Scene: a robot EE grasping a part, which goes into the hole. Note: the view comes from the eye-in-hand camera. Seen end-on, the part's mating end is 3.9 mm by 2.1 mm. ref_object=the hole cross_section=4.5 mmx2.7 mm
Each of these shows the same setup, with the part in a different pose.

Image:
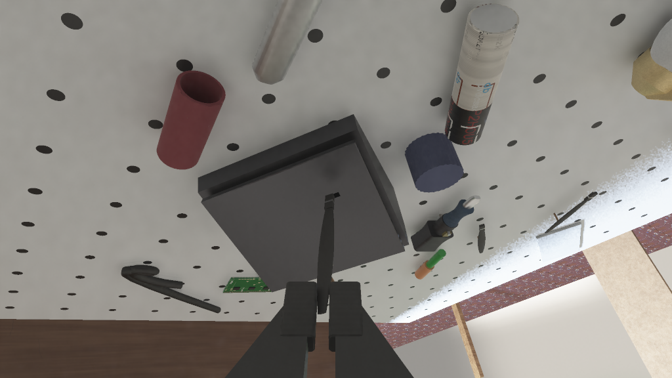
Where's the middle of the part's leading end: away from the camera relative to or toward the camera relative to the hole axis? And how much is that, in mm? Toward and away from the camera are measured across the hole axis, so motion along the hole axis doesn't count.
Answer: toward, 5.5 mm
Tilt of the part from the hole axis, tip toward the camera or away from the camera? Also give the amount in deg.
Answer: toward, 2°
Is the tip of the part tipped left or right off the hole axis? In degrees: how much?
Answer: right, 1°

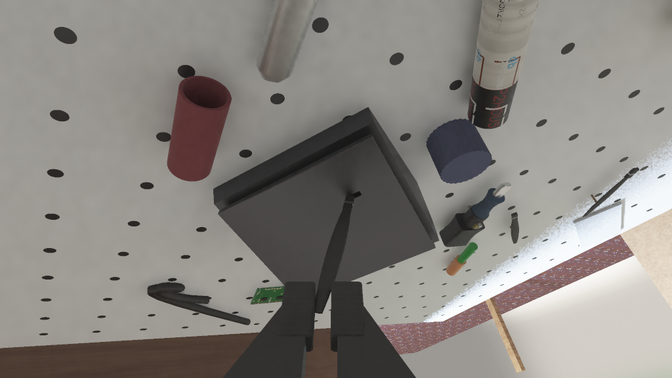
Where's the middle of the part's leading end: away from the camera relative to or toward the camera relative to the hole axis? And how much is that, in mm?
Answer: away, 0.8 mm
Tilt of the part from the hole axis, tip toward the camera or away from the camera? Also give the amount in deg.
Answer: toward, 1°
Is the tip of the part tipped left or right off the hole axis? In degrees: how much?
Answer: right, 11°

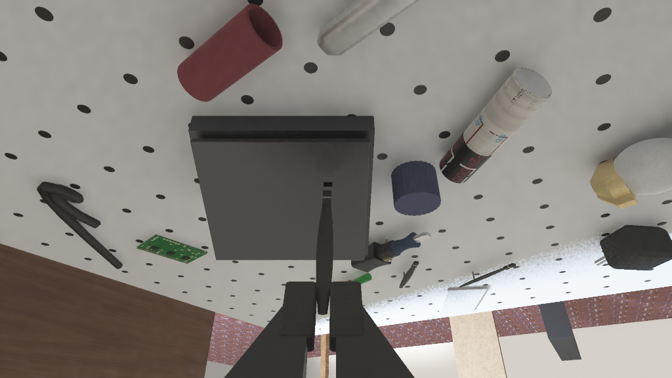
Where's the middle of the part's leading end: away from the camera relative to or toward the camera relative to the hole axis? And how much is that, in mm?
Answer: toward, 3.0 mm
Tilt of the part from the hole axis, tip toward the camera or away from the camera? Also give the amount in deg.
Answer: toward, 7°

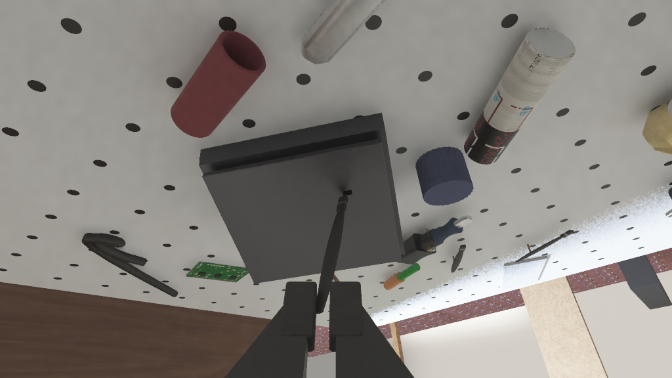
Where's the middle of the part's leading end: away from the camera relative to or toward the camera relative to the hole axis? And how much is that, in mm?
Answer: away, 0.7 mm
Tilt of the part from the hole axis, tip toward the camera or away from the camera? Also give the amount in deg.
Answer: toward, 1°
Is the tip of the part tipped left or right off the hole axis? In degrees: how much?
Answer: right, 8°

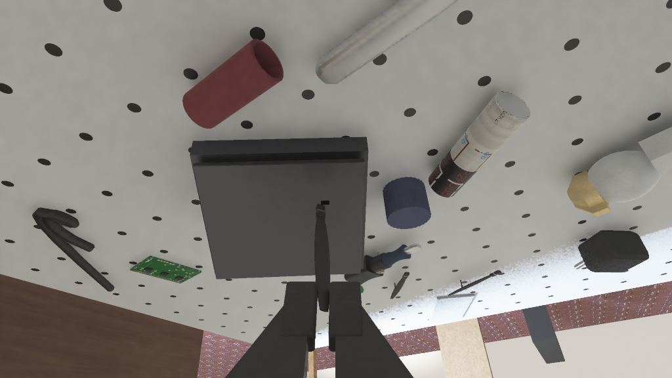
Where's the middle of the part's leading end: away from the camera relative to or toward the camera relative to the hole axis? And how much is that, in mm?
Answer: toward, 7.2 mm
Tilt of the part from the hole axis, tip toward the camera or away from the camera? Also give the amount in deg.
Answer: 0°
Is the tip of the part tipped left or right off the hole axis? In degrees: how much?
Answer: 0°

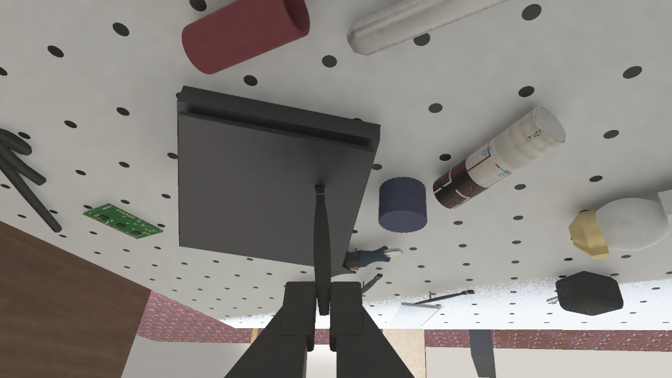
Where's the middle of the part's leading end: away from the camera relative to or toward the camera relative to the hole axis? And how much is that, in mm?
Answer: away, 0.1 mm
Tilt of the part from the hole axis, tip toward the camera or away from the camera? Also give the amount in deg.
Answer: toward, 8°
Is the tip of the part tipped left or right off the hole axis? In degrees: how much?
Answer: left, 3°

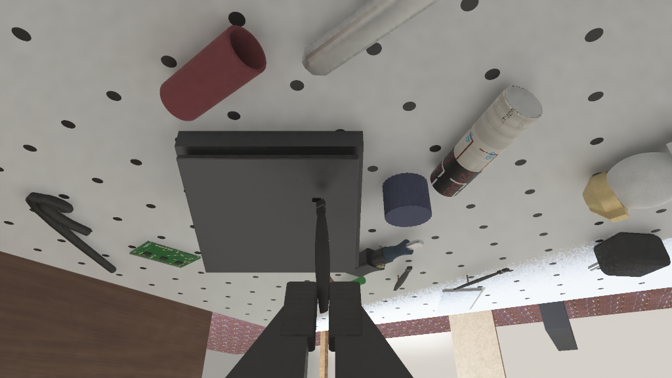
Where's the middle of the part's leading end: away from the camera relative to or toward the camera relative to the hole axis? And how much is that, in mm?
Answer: toward, 3.3 mm
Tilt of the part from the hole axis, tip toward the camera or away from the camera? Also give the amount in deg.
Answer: away, 1°
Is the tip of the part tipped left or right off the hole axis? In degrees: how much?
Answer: left, 3°

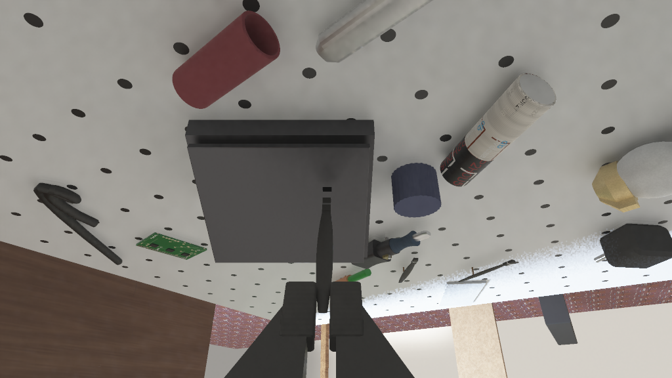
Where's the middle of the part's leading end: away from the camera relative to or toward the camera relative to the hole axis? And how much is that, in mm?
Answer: 0.0 mm
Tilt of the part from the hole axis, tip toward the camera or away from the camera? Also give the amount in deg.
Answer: 0°
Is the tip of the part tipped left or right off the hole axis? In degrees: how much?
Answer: 0°
